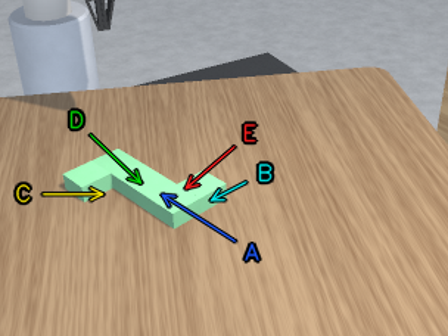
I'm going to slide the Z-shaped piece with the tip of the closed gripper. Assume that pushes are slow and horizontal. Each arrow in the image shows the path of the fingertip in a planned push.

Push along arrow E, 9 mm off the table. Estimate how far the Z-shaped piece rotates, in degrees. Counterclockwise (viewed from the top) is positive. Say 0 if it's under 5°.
-21
